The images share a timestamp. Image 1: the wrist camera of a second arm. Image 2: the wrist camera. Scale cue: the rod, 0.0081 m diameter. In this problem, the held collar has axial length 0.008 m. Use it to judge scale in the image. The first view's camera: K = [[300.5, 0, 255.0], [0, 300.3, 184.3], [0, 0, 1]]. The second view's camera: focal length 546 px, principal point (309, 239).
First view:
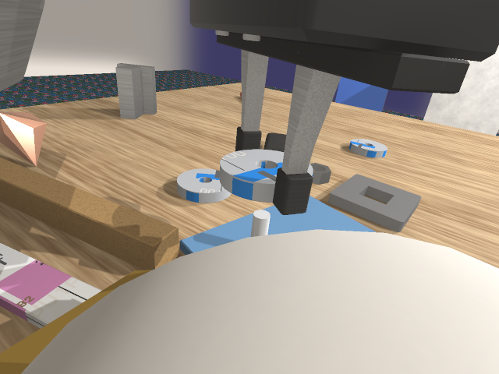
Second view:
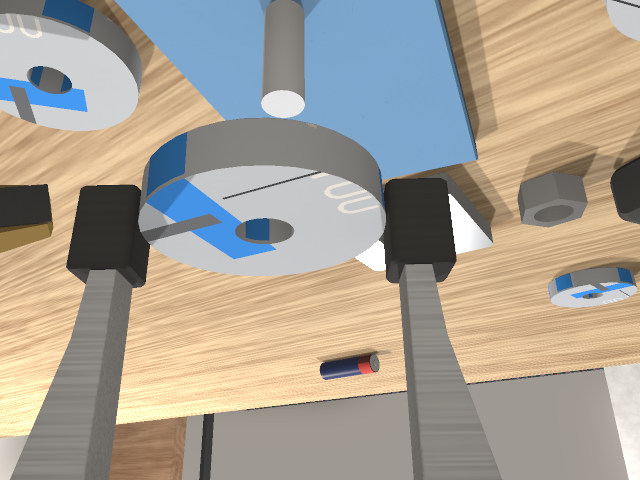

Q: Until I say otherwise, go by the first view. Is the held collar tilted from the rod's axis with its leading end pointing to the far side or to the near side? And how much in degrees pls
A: Near side, 1°
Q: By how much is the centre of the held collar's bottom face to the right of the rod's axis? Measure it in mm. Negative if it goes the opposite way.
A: -1
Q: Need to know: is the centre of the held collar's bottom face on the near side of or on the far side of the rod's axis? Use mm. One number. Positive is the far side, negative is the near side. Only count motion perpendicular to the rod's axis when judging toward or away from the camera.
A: -3
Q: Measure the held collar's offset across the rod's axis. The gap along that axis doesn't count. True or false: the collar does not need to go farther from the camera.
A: False
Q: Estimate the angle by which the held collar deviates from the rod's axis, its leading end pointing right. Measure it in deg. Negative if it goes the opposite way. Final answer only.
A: 2
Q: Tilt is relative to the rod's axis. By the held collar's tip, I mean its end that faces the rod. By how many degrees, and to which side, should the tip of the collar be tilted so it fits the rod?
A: 2° to the left
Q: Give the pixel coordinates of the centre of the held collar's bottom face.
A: (264, 181)
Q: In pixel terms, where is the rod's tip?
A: (261, 214)
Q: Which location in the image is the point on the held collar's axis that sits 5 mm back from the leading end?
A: (265, 170)
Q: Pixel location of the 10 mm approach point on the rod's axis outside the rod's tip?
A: (264, 195)
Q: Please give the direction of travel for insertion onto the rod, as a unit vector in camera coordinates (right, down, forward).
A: [-0.10, 0.89, 0.45]
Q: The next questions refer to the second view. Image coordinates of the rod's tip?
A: (283, 104)
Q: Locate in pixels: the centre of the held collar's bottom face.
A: (264, 189)
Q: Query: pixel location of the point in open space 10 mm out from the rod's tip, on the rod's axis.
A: (282, 150)
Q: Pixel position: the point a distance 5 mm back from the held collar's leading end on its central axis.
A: (264, 216)
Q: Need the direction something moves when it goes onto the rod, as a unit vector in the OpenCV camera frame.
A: [-0.01, -0.91, 0.41]
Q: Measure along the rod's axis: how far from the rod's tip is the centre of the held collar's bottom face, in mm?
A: 19 mm
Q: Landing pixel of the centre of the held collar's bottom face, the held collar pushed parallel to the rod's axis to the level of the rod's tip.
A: (267, 98)
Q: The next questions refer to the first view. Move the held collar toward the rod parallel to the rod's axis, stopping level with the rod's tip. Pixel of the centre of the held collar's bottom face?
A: (260, 217)
